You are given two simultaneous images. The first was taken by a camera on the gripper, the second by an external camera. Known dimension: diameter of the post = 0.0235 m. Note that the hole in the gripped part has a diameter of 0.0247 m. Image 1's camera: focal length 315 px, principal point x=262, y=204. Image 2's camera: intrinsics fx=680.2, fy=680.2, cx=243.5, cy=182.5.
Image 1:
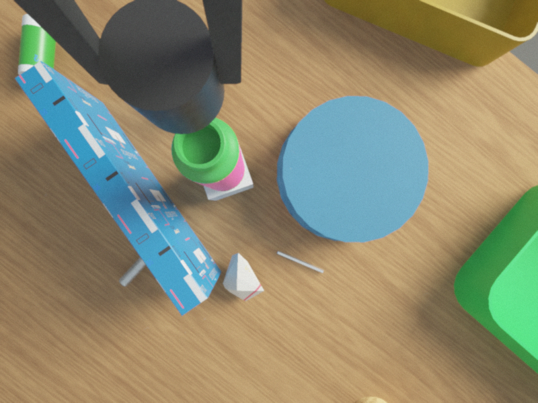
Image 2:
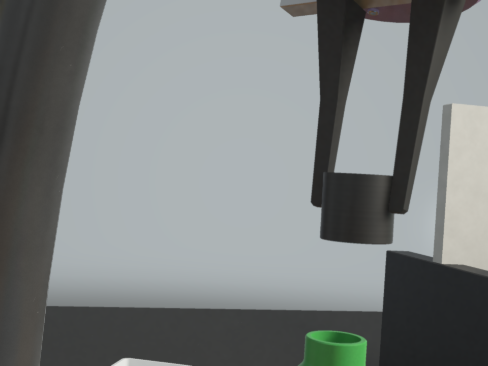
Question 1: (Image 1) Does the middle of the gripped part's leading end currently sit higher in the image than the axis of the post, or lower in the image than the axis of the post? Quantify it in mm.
Higher, 9.6 mm
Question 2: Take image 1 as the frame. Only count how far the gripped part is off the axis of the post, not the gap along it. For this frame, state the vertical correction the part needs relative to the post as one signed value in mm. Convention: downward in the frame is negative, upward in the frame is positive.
-9.6 mm
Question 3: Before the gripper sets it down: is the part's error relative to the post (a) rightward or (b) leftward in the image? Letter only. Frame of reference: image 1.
a
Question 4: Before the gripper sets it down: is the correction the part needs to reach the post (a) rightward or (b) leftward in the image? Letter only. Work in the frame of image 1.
b
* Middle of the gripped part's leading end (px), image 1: x=181, y=91
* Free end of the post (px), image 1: x=199, y=142
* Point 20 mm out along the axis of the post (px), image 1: x=189, y=132
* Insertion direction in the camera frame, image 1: [-0.02, 0.01, 1.00]
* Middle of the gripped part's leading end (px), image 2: x=355, y=240
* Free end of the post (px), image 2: x=336, y=337
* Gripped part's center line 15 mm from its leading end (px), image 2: x=358, y=202
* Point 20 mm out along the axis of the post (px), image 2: x=339, y=285
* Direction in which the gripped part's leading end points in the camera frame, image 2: [-0.06, 1.00, 0.01]
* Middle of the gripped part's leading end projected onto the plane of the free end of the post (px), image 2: x=349, y=334
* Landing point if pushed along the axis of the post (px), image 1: x=200, y=121
